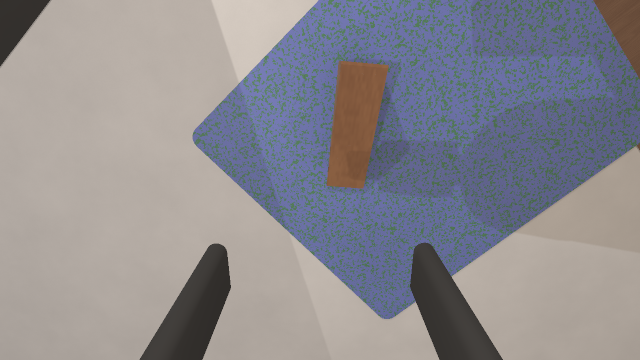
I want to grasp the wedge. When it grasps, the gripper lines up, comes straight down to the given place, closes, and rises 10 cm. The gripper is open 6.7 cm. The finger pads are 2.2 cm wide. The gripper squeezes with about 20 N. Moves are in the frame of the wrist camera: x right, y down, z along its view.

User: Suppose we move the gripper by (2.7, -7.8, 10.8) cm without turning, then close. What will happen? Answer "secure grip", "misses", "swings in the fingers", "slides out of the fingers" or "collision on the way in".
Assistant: misses

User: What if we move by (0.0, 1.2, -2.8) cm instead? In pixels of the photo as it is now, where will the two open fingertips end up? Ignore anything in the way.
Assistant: (203, 337) and (439, 336)

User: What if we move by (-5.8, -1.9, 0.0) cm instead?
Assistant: (71, 217) and (253, 216)

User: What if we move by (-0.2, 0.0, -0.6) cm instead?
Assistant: (219, 273) and (411, 273)

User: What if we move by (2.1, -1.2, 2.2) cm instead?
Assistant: (292, 227) and (446, 226)

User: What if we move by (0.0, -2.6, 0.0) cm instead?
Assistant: (229, 198) and (411, 198)

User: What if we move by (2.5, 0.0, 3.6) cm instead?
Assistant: (302, 249) and (444, 248)

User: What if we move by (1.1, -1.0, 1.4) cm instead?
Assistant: (264, 235) and (428, 234)

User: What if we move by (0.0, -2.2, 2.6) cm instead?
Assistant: (244, 203) and (395, 203)
